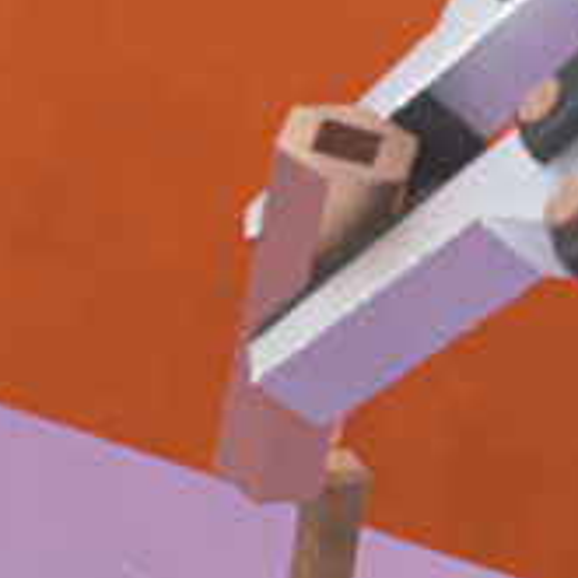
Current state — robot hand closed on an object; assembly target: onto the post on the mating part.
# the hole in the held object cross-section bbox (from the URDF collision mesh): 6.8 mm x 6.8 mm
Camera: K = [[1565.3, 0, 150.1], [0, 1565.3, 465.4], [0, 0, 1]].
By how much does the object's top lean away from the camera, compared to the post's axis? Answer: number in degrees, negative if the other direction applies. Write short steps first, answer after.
Lower end at (272, 465)
30 mm back along its center line: (316, 273)
If it were straight, that would be at (299, 248)
The difference has a component of 19.4 px closer to the camera
At about 4.3 px/mm, that's 19.4 / 4.3 = 4.5 mm
Its top leans asin(4.5 / 30) = 9° that way, so its lower end points farther from the camera
Answer: -9

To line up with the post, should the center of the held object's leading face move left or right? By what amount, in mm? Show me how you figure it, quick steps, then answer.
Lower end at (272, 465), post at (338, 461)
Gap along the axis ≈ 1.5 mm
Pushed straight on, it lands at (270, 475)
Its miss has a component of 65.3 px left
Scale that way ≈ 8.08 px/mm
Offset = 65.3 / 8.08 = 8.1 mm
Answer: 8.1 mm right

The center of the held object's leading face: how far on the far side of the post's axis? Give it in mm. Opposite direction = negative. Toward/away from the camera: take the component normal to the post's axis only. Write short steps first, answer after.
Lower end at (272, 465), post at (338, 461)
Gap along the axis ≈ 1.5 mm
Pushed straight on, it lands at (270, 475)
Its miss has a component of 23.7 px closer to the camera
Scale that way ≈ 4.66 px/mm
Offset = 23.7 / 4.66 = 5.1 mm
Answer: -5.1

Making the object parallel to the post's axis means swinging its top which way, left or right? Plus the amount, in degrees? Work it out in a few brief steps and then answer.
Lower end at (272, 465)
30 mm back along its center line: (316, 273)
If it were straight, that would be at (299, 248)
The difference has a component of 20.8 px right
At about 9.09 px/mm, that's 20.8 / 9.09 = 2.3 mm
Its top leans asin(2.3 / 30) = 4° that way, so its lower end points left
Answer: 4 degrees left

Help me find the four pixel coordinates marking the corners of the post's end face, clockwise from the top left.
(311, 452), (348, 446), (366, 469), (329, 476)

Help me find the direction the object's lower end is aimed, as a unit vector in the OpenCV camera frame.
[-0.11, 0.70, 0.71]

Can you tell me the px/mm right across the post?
8.0
